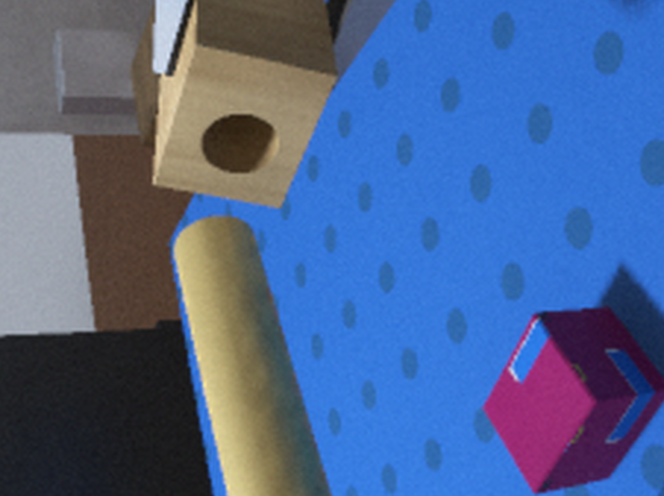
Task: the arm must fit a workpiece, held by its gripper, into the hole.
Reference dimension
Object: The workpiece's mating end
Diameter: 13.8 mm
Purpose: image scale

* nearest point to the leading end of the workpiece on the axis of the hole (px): [242, 233]
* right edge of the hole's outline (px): [278, 143]
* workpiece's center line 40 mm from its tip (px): [264, 437]
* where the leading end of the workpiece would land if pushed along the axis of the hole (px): [212, 147]
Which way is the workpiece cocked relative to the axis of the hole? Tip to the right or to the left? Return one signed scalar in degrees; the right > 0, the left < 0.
-10
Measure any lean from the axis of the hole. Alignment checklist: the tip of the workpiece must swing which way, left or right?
right
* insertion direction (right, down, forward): [-0.06, -0.73, 0.68]
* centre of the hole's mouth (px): [239, 144]
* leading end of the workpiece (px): [212, 236]
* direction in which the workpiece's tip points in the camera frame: [-0.24, -0.73, 0.64]
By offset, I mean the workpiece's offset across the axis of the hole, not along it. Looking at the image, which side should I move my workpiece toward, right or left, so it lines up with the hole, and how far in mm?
Right, 5 mm
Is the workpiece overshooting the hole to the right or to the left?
left
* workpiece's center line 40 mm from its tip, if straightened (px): [214, 438]
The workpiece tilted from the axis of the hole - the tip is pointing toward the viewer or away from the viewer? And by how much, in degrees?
toward, 1°
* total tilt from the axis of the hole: 10°
